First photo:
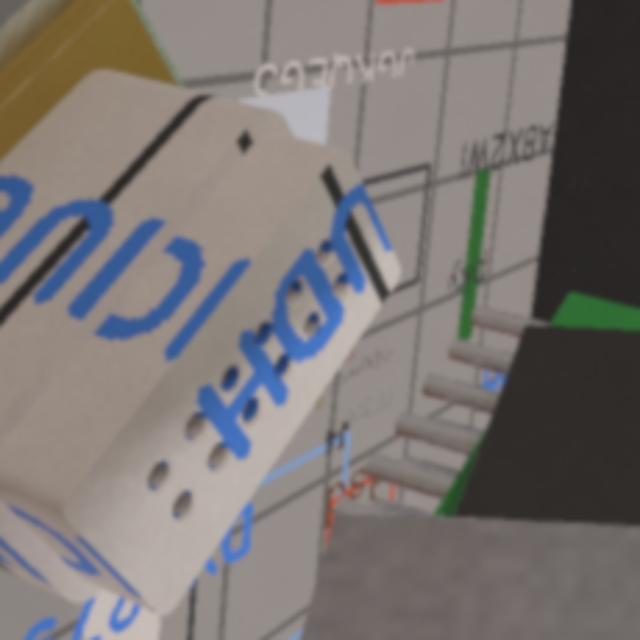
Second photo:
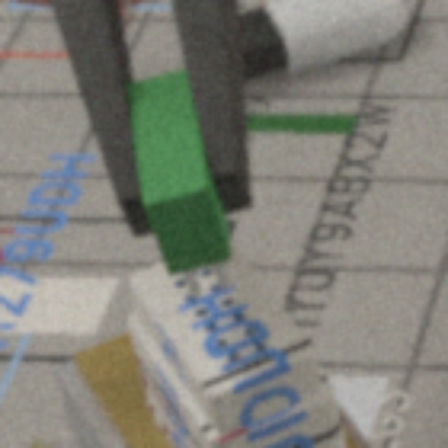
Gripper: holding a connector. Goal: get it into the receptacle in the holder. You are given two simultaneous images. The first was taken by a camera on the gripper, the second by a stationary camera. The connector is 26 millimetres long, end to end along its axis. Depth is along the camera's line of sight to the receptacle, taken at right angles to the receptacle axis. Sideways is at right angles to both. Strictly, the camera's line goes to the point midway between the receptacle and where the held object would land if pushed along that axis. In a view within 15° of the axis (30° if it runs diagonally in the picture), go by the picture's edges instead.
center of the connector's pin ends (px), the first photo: [415, 424]
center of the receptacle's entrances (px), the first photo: [259, 372]
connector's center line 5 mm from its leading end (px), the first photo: [467, 440]
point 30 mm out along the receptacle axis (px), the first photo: [543, 472]
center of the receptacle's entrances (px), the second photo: [219, 313]
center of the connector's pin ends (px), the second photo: [202, 239]
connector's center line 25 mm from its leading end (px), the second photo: [167, 138]
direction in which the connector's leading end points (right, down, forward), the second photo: [0.17, 0.72, 0.67]
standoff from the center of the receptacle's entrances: 17.1 mm
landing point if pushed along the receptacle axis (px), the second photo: [220, 314]
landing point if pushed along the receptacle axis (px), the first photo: [260, 371]

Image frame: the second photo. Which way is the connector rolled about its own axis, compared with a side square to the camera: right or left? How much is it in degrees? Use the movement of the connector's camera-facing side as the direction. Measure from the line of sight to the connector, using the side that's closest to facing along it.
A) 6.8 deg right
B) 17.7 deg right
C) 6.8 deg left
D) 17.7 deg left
C

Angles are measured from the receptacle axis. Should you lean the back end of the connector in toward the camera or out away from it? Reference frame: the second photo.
away

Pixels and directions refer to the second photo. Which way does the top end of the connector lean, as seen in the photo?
Left

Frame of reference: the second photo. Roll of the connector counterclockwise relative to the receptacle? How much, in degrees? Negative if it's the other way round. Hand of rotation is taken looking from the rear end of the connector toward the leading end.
-17.4

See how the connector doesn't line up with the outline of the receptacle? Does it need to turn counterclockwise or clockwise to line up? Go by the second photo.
counterclockwise

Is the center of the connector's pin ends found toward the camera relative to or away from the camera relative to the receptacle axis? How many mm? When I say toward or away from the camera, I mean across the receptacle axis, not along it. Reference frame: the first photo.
away, 0.1 mm
